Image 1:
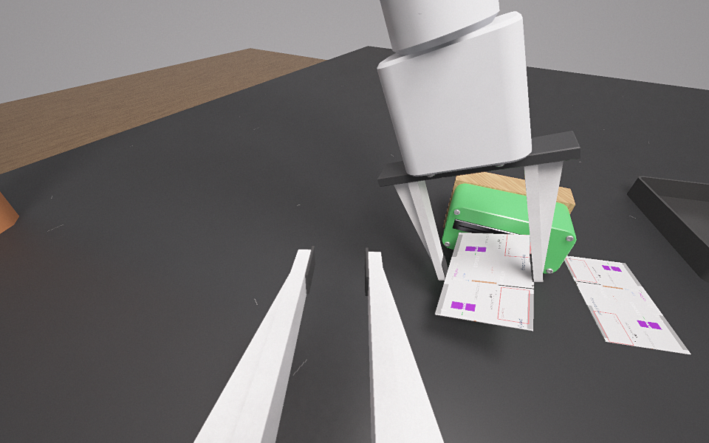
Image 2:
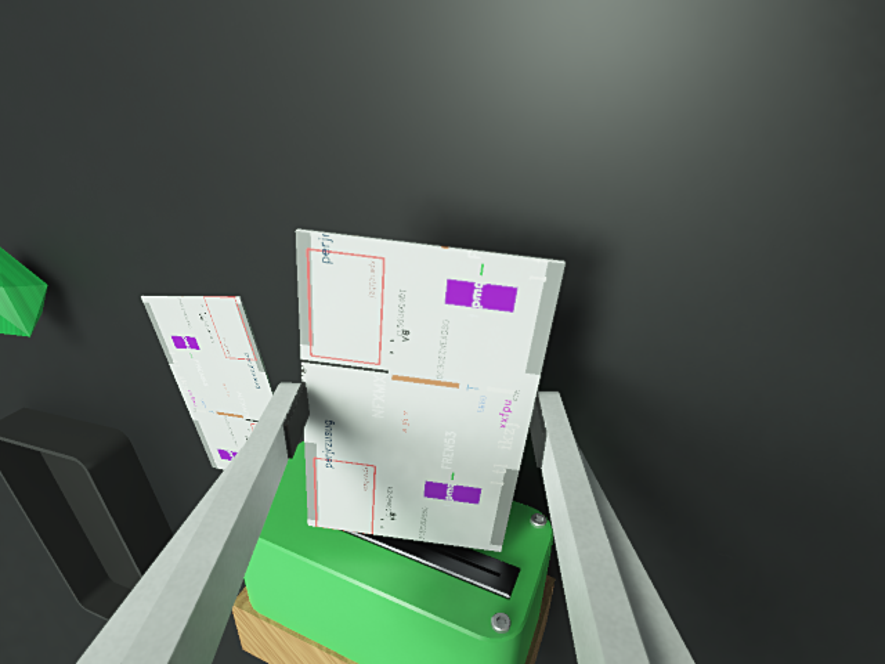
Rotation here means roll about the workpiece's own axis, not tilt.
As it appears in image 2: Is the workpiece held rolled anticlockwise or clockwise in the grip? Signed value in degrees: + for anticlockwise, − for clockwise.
-4
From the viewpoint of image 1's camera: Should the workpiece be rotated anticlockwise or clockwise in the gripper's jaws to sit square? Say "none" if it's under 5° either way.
none
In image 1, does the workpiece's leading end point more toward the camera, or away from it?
Away
